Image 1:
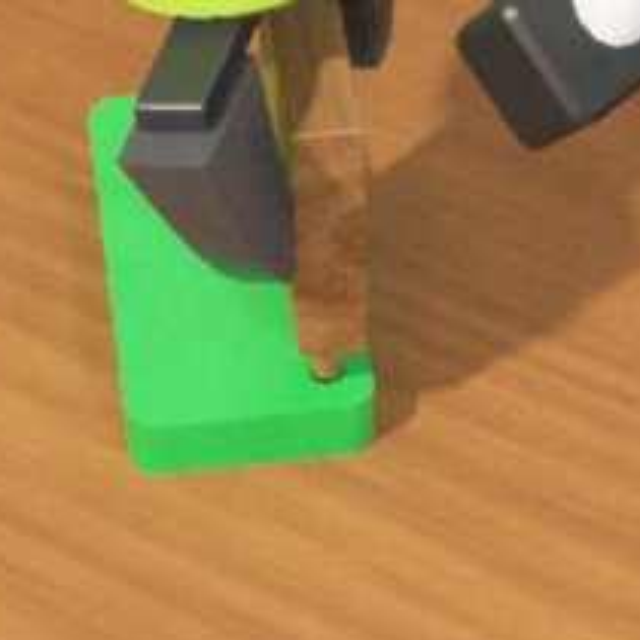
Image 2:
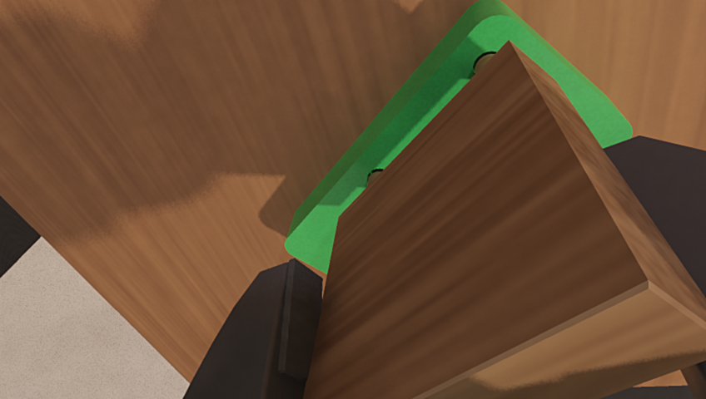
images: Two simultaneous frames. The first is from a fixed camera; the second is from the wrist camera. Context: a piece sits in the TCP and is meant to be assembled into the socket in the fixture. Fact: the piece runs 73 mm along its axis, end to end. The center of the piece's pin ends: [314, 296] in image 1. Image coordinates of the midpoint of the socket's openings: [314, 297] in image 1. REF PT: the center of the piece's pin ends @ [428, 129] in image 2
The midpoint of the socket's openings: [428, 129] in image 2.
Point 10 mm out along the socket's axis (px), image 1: [313, 263]
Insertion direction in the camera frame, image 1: [0.00, 0.58, 0.82]
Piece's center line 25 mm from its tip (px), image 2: [433, 188]
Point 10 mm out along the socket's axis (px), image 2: [429, 149]
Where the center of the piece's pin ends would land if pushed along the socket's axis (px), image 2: [428, 128]
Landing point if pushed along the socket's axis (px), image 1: [314, 297]
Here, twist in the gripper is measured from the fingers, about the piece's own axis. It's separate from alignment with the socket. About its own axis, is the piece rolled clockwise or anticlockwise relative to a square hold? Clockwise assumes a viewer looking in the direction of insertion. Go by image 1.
Anticlockwise
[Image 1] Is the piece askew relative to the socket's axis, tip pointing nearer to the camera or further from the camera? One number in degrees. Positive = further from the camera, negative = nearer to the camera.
0
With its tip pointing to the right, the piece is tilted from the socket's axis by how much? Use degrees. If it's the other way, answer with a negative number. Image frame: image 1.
0
